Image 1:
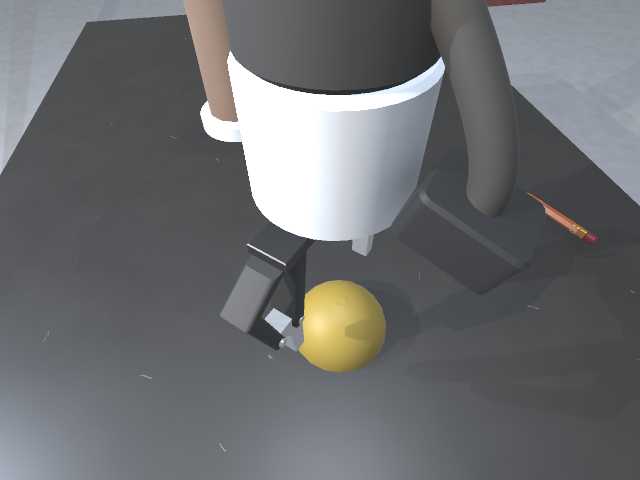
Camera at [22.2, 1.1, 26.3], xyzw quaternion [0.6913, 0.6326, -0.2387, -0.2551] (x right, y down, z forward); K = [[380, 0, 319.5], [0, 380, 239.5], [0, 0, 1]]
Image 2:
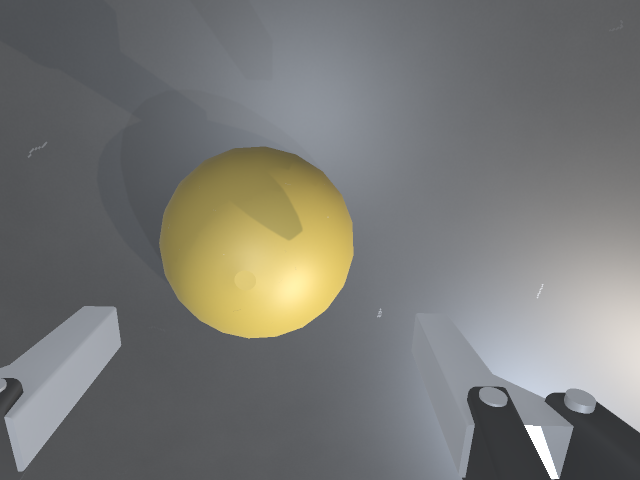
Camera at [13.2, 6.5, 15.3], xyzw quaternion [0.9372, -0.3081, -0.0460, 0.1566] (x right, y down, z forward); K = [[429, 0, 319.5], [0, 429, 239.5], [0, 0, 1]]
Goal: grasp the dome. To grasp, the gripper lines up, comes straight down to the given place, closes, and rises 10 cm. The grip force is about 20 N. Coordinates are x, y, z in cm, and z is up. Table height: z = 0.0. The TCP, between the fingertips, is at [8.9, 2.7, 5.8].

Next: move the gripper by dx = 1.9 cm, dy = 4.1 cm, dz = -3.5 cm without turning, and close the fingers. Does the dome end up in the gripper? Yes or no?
No

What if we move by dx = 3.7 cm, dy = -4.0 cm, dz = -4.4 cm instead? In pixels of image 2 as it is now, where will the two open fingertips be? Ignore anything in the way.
[327, 288] and [532, 292]

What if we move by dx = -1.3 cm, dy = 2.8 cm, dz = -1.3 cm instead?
[30, 253] and [307, 259]

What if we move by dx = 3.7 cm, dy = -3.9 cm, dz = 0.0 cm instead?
[330, 357] and [612, 363]
